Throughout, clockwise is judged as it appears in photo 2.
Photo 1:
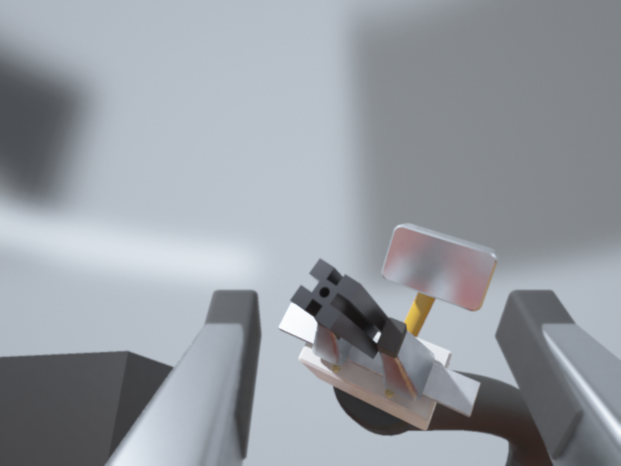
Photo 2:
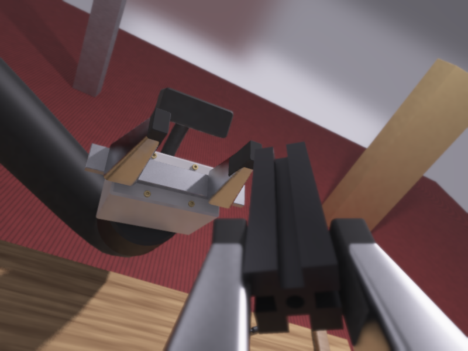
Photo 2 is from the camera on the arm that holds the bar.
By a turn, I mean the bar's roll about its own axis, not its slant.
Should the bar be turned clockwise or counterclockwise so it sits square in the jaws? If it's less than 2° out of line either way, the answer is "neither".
Clockwise
